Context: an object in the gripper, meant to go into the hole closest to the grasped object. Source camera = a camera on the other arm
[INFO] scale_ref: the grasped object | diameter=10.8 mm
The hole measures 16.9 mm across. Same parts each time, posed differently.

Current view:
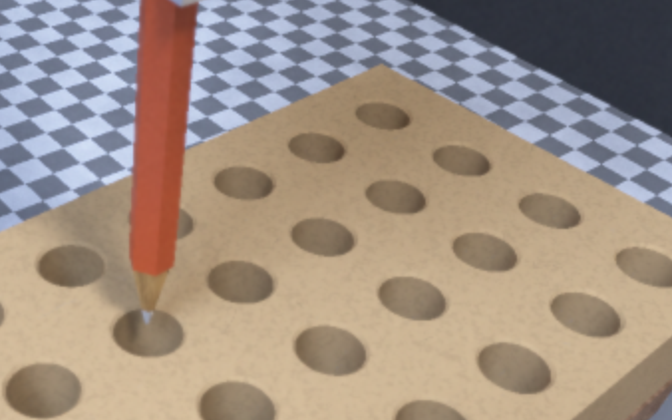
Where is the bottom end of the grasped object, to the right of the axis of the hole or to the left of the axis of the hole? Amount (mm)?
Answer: Left, 0.5 mm

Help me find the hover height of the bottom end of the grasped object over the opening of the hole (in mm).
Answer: 0.1 mm

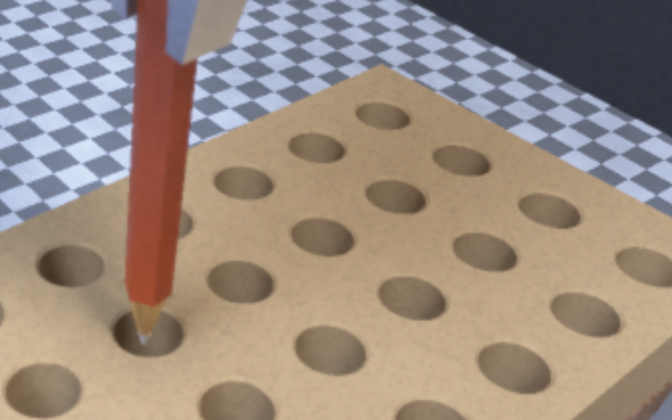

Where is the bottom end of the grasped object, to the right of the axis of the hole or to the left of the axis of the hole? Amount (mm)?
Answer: Left, 0.9 mm

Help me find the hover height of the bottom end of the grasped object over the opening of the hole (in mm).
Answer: 0.2 mm

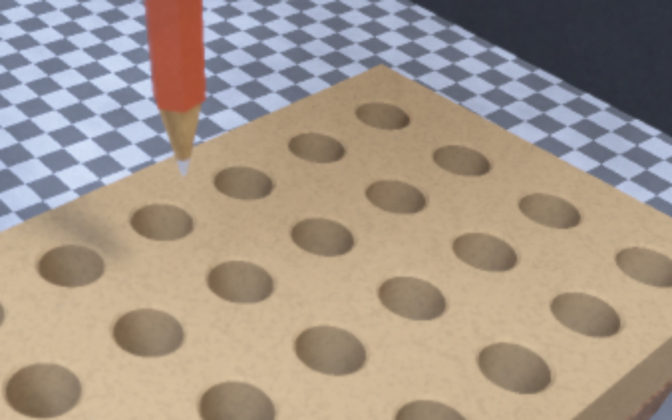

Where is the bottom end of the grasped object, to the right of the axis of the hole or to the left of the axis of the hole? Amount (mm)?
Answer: Right, 5.0 mm

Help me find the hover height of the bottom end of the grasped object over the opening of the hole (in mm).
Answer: 40.7 mm

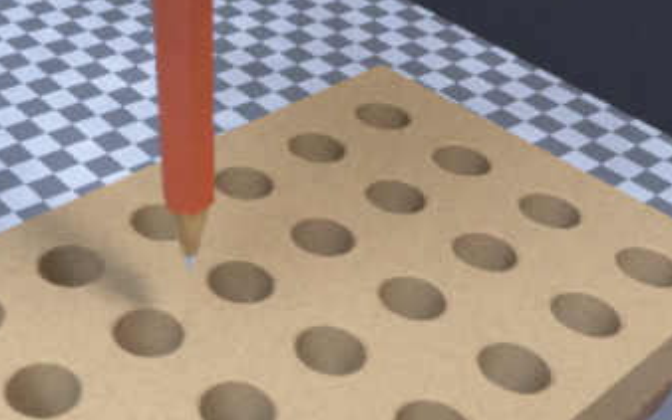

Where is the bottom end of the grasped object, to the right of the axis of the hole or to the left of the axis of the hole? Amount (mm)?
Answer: Right, 8.1 mm

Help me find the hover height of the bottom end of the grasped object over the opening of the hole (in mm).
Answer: 23.4 mm
